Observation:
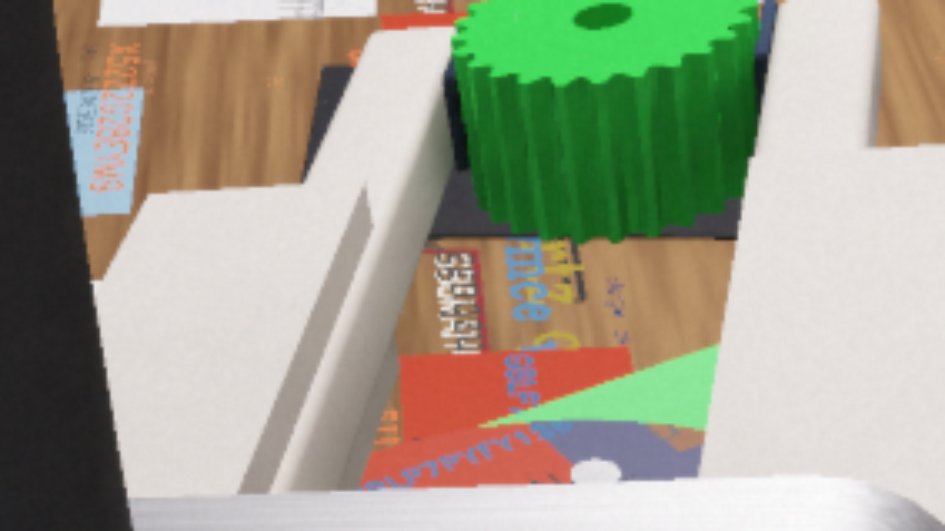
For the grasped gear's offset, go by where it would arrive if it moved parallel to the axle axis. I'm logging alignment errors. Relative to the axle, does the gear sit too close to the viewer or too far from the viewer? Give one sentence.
It sits too far from the viewer.
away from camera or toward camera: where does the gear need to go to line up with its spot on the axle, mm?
toward camera, 9.7 mm
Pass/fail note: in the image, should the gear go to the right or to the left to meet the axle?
To the left
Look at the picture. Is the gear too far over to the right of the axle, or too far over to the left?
right
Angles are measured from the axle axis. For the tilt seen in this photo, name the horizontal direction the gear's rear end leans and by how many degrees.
Left, 7°
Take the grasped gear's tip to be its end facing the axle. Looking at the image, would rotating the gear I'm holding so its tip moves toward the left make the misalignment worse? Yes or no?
No
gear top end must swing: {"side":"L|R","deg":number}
{"side":"R","deg":7}
